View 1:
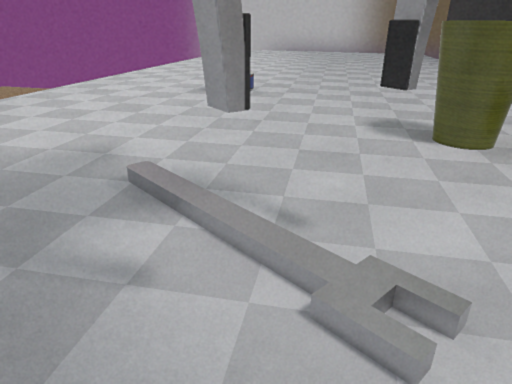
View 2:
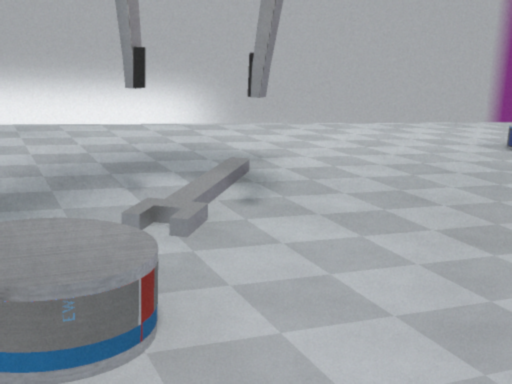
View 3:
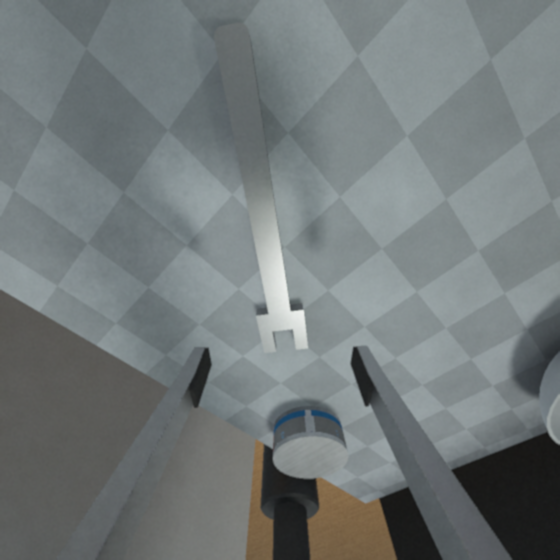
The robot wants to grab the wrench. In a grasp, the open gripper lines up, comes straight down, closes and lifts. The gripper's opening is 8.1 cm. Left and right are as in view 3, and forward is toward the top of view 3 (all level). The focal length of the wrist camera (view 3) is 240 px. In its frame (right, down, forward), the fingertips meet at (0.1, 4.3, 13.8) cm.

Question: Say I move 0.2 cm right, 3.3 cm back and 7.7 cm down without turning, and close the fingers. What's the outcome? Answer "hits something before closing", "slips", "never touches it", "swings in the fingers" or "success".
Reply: swings in the fingers

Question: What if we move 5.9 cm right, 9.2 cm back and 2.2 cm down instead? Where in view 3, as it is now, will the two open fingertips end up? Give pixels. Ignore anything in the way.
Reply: (303, 419) and (400, 418)

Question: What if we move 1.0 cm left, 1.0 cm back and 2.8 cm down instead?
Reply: (207, 337) and (324, 336)

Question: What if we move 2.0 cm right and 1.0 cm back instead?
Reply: (247, 368) and (383, 366)

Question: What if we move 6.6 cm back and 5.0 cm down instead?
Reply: (234, 369) and (326, 369)
